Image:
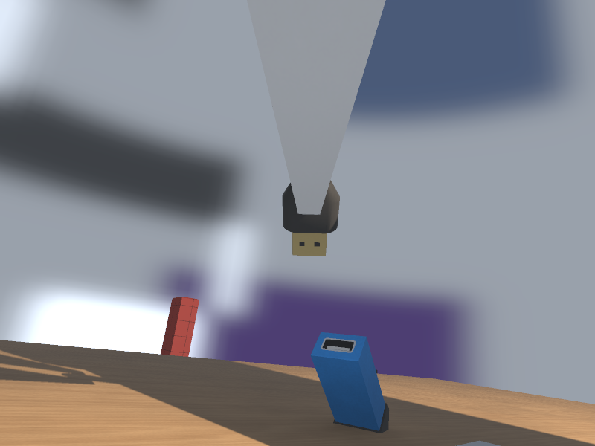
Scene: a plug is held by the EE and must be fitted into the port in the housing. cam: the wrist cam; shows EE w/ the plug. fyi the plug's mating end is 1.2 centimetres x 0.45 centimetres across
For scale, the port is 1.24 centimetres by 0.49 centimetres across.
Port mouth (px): [338, 345]
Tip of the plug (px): [309, 252]
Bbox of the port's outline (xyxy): [322, 339, 354, 351]
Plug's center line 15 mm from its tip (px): [310, 218]
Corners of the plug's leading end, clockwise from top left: [293, 247], [325, 248], [325, 256], [292, 255]
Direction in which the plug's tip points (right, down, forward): [-0.01, 0.80, 0.60]
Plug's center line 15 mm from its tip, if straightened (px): [297, 216]
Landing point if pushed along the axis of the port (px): [336, 335]

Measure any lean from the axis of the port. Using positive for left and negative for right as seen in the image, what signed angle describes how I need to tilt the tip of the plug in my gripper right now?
-14.9°

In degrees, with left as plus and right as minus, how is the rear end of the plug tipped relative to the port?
-14.9°

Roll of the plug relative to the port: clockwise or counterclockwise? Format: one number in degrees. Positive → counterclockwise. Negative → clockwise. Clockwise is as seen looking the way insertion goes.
19.5

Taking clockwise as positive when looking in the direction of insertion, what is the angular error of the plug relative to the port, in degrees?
-19.5°

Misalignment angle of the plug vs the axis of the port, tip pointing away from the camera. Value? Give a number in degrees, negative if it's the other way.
11.7

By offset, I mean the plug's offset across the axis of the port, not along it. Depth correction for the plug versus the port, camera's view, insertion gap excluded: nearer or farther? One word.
nearer

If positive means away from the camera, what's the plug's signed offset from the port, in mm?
+5.5 mm
